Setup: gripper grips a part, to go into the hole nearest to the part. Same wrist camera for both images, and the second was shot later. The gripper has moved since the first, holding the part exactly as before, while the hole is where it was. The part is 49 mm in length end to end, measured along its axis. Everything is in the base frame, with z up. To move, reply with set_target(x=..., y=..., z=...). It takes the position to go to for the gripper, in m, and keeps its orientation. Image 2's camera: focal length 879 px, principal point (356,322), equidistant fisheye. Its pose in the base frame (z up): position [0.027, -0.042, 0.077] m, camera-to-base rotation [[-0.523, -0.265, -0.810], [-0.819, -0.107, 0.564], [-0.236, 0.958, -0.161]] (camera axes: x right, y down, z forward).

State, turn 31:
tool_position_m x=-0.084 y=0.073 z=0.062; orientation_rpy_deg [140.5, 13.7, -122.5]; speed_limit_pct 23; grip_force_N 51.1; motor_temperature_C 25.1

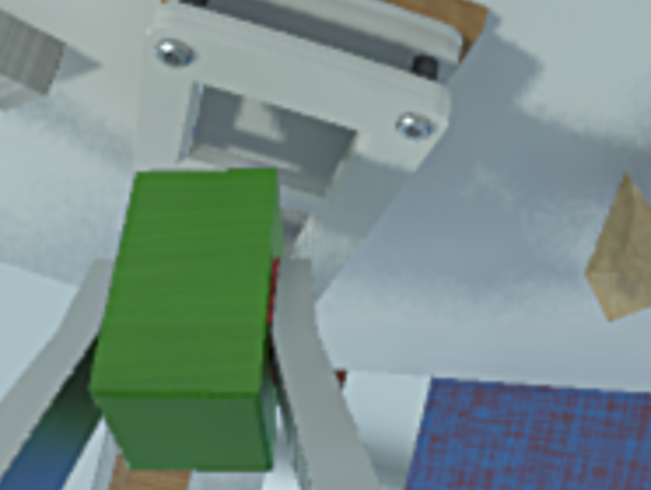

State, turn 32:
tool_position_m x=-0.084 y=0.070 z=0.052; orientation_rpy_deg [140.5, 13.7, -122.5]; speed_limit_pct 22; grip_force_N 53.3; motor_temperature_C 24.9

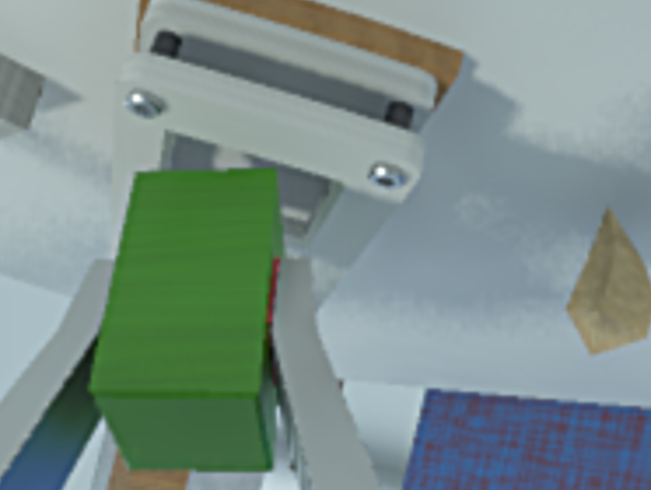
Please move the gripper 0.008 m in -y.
set_target(x=-0.084, y=0.062, z=0.052)
